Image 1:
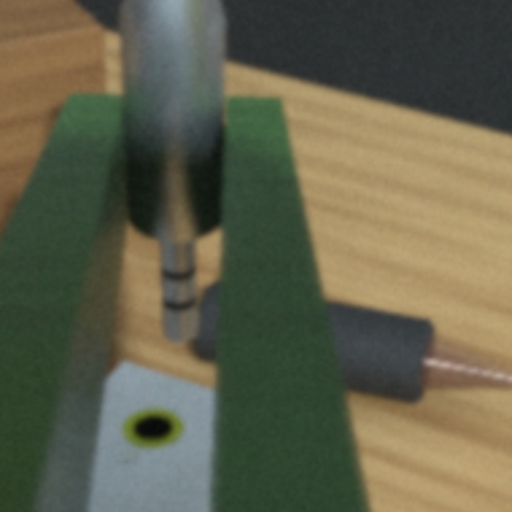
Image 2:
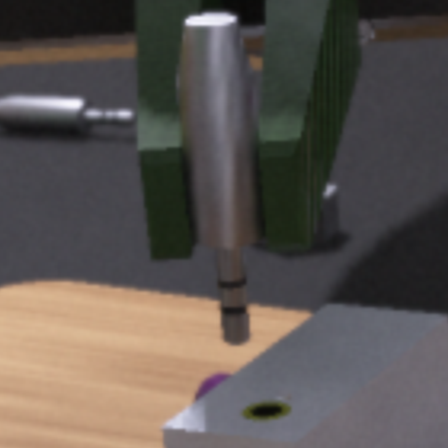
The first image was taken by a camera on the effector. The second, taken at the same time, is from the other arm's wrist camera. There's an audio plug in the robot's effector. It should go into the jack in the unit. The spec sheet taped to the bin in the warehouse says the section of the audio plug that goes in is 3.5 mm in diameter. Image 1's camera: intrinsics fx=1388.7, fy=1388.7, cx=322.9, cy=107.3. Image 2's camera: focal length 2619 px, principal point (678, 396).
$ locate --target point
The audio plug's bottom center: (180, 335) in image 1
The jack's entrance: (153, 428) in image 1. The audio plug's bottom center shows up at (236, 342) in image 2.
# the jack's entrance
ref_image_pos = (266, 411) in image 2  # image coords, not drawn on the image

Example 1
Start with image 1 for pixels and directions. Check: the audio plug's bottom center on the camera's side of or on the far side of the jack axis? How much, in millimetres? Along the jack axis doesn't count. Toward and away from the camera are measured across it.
far side, 2 mm
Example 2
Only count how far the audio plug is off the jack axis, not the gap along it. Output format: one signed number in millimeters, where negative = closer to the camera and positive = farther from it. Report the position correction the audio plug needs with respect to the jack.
-2
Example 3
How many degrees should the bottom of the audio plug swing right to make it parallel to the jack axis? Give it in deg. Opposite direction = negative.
-1
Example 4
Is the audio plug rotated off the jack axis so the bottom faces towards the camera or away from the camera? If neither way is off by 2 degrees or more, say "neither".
neither
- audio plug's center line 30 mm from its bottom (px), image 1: (173, 63)
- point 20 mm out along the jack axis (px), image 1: (149, 262)
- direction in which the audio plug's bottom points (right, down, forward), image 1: [-0.03, 0.89, 0.45]
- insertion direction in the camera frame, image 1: [-0.04, 0.89, 0.44]
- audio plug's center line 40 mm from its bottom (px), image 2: (211, 29)
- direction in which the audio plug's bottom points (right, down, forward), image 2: [0.01, 0.93, 0.37]
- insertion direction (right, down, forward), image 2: [0.03, 0.93, 0.38]
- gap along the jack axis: 10 mm
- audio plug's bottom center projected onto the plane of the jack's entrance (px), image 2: (244, 417)
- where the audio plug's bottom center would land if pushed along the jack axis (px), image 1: (181, 417)
